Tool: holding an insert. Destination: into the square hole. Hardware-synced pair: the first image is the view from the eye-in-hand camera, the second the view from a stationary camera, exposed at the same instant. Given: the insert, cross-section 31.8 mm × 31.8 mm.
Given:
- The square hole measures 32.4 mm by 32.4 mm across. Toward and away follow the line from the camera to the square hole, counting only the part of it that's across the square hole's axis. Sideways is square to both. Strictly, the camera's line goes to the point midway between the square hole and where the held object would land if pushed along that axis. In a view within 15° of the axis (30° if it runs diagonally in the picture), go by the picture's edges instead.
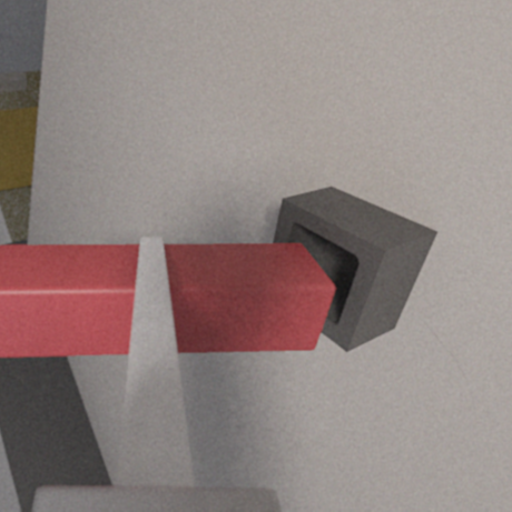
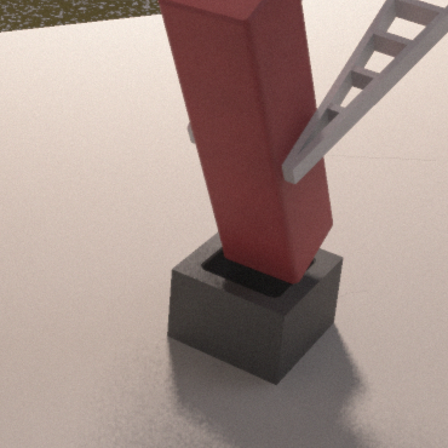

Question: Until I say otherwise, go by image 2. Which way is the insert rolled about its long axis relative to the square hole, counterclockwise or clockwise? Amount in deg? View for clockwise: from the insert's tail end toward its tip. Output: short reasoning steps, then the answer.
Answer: Across its tip, its midline runs from [245, 228] to [314, 253]
Matched to the square hole, that would run from [245, 227] to [314, 253]
So it's rolled about 0°
Answer: 0°
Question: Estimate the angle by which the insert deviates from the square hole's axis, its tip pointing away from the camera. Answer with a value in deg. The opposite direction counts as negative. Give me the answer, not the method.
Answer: 22
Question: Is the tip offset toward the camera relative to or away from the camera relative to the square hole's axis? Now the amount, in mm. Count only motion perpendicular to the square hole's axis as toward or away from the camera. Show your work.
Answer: Image 2: tip at [279, 240], square hole at [259, 262]
Image 1: tip at [308, 295], square hole at [313, 272]
Let g be the gap along the axis, d the offset away from image 2's camera, and s the offset to the right in image 2
s ≈ 6.6 mm
In image 2 it looks 9.1 mm out along the axis: 0.84 g + 0.54 d = 9.1
In image 1 it looks 5.0 mm out along the axis: 0.71 g - 0.66 d + 0.26 s = 5.0
Solving: g = 8.3 mm, d = 3.9 mm
Answer: away, 3.9 mm
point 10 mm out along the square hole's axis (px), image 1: [295, 279]
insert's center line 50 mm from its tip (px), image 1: [183, 296]
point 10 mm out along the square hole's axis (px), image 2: [261, 240]
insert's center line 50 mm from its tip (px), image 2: [261, 153]
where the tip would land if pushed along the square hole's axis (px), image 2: [277, 259]
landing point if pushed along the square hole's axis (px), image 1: [323, 289]
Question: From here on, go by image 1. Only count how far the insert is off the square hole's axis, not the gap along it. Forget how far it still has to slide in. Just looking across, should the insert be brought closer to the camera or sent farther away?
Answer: farther away
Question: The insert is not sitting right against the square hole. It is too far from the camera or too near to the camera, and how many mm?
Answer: Too near to the camera, by 1.0 mm.
